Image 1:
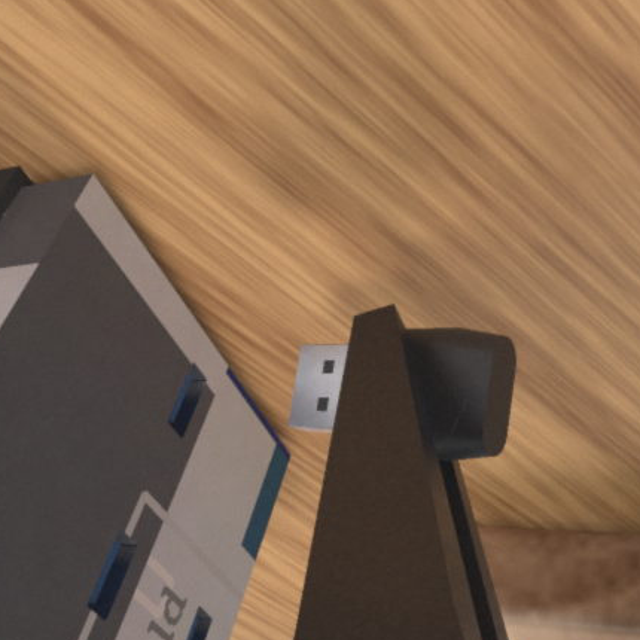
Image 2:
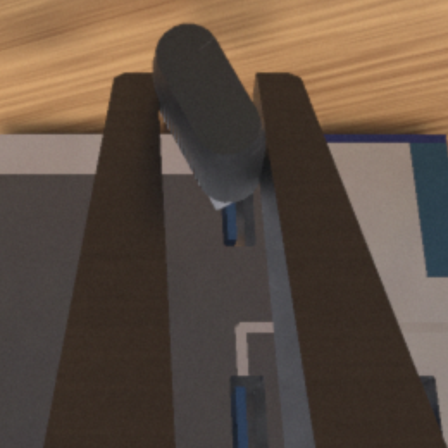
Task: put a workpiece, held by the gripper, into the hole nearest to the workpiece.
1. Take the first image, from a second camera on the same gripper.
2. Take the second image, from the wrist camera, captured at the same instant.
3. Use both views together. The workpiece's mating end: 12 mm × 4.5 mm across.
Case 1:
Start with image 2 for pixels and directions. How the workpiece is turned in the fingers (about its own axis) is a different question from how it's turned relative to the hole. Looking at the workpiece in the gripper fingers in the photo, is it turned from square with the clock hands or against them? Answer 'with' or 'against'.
against
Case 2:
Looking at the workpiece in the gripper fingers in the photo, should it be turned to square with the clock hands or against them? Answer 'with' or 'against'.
with
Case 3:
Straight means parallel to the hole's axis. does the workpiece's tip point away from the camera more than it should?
yes
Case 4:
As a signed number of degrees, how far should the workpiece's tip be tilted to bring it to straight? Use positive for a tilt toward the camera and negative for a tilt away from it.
+11°
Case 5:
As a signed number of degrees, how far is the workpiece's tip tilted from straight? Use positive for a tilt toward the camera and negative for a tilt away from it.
-11°
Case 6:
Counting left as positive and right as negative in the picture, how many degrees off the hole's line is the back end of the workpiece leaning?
3°
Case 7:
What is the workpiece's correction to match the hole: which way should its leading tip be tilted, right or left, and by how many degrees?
Left, 3 degrees
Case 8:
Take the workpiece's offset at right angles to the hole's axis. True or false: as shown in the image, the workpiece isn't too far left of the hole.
False
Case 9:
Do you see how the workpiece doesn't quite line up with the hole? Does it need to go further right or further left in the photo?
It needs to go further right.
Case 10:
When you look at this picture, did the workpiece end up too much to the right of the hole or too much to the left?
left
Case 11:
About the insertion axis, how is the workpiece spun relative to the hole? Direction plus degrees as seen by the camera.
CCW 26°
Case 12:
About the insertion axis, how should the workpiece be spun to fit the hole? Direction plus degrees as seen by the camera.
CW 26°
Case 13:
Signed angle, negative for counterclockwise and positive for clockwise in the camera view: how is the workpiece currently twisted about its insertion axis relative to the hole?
-26°
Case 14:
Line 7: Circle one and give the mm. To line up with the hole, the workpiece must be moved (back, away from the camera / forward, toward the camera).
Back, away from the camera, 5.4 mm
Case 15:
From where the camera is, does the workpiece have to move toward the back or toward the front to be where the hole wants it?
back
